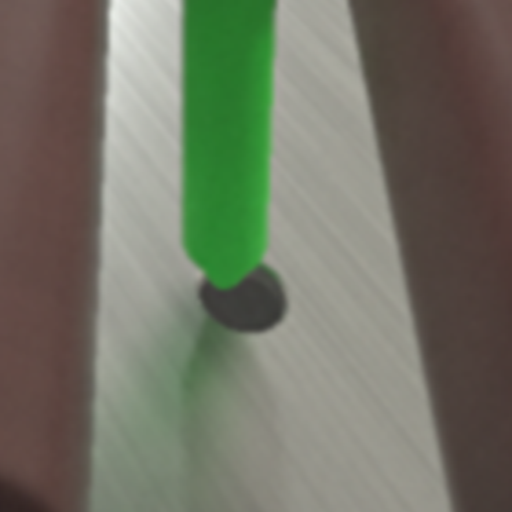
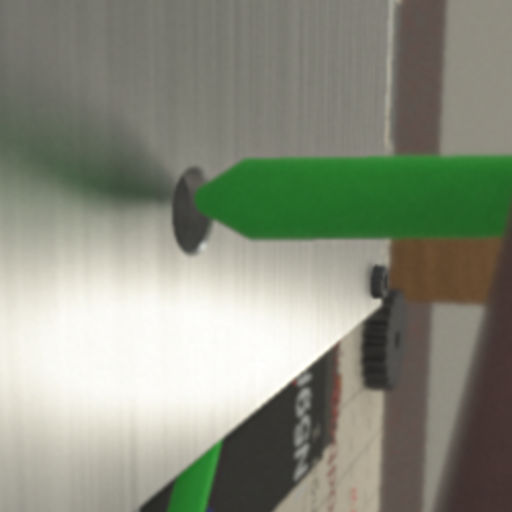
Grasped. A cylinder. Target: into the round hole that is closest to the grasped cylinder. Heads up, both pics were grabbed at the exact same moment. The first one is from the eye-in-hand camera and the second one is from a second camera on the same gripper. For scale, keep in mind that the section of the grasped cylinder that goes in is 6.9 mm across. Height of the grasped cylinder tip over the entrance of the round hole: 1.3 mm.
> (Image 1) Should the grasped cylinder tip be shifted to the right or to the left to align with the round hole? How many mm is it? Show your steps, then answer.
Tip at (223, 277), round hole at (242, 293)
Gap along the axis ≈ 1.3 mm
Pushed straight in, it lands at (221, 288)
Its miss has a component of 22.5 px to the left
Scale that way ≈ 12.62 px/mm
Offset = 22.5 / 12.62 = 1.8 mm
Answer: 1.8 mm right
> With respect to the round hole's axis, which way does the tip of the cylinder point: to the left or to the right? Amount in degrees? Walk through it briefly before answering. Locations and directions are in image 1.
Tip at (223, 277)
20 mm back along its center line: (227, 83)
If it were straight, that would be at (267, 87)
The difference has a component of 40.4 px to the left
At about 13.69 px/mm, that's 40.4 / 13.69 = 3.0 mm
Its tail end leans asin(3.0 / 20) = 9° that way, so its tip points to the right
Answer: 9° right
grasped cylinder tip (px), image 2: (202, 200)
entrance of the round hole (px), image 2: (194, 211)
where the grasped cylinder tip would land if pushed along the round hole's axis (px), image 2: (186, 198)
